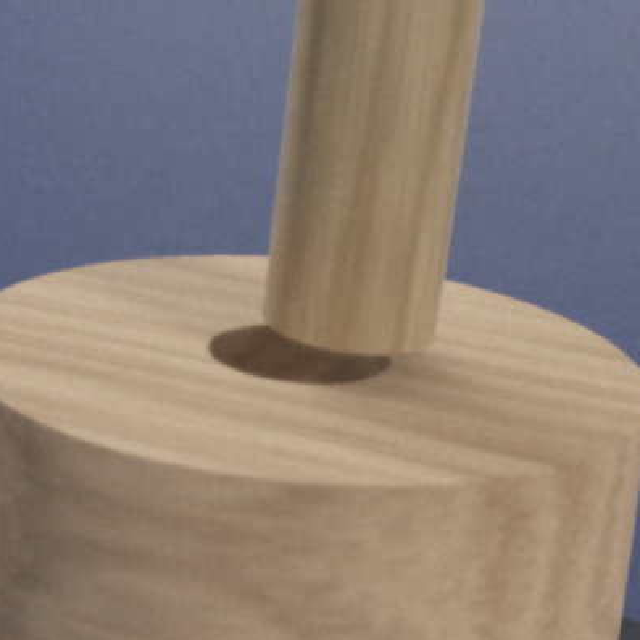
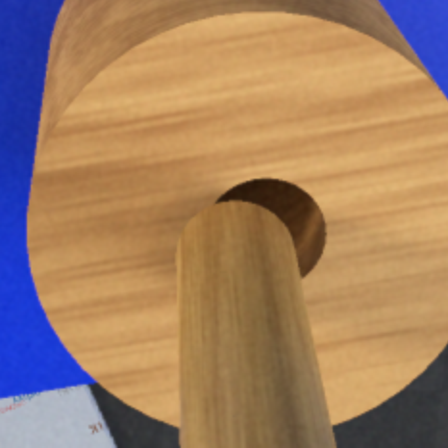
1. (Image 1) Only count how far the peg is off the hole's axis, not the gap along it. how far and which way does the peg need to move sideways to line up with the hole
3.9 mm left
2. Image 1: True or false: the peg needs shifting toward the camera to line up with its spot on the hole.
False
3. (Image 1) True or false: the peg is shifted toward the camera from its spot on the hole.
True
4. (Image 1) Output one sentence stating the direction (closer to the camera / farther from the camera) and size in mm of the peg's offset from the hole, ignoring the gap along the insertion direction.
The peg is 1.2 mm closer to the camera.
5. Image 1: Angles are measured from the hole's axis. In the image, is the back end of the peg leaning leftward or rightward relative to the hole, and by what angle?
Rightward, 2°
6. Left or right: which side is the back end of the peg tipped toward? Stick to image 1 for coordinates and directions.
Right
